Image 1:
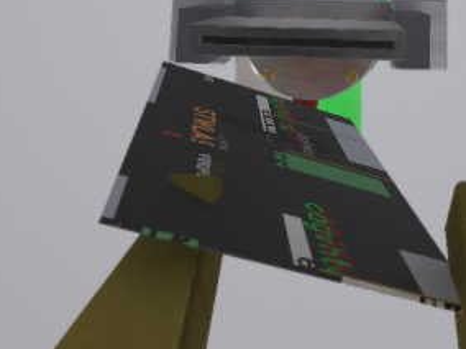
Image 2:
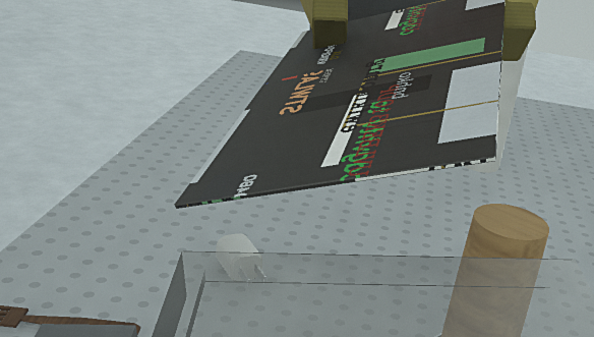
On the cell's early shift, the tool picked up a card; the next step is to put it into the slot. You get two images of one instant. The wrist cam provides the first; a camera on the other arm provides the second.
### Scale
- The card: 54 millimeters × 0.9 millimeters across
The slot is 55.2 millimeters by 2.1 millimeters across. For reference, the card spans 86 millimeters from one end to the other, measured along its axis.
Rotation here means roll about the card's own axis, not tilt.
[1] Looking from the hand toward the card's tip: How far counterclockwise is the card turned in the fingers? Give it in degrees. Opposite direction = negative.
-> -19
